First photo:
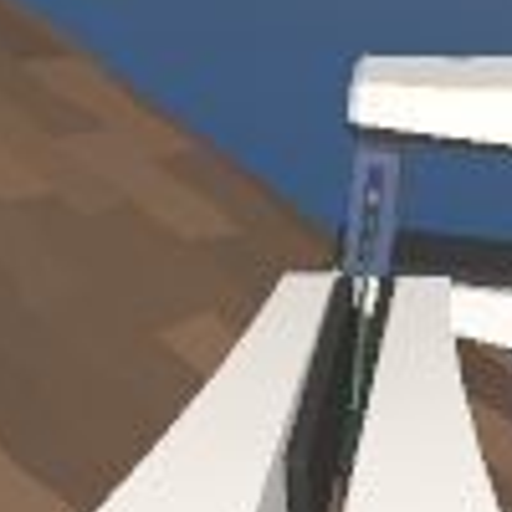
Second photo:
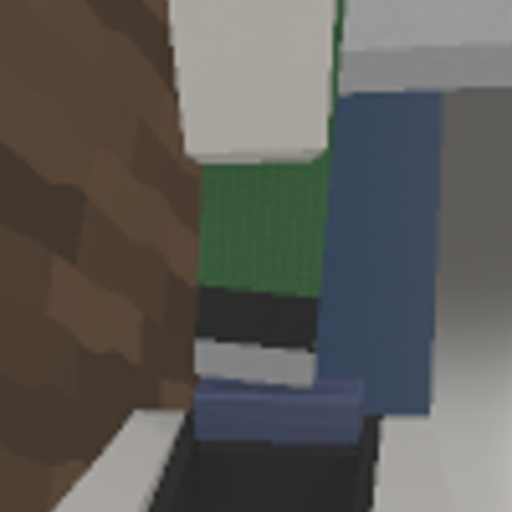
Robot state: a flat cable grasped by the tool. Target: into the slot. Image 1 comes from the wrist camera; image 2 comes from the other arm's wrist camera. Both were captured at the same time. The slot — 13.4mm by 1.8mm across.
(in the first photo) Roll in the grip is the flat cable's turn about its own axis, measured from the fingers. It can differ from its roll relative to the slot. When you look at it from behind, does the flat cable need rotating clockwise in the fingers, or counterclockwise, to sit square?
counterclockwise
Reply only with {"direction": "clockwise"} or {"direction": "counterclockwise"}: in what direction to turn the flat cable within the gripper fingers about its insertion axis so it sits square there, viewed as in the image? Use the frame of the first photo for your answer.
{"direction": "counterclockwise"}
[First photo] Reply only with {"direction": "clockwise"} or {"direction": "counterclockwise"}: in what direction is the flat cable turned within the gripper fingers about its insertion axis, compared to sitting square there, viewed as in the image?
{"direction": "clockwise"}
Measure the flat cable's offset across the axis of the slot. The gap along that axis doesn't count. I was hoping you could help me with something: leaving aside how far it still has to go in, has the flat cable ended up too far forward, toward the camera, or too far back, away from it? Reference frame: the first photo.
back
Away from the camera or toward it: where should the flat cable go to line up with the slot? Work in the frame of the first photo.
Toward it
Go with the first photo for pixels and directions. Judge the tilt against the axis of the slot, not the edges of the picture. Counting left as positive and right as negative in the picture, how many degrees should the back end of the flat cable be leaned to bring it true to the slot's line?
3°
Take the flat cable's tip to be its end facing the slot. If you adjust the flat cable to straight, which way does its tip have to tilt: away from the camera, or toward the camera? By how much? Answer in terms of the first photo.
Toward the camera, 6 degrees
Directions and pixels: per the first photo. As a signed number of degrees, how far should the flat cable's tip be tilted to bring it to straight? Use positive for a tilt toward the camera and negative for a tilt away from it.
+6°
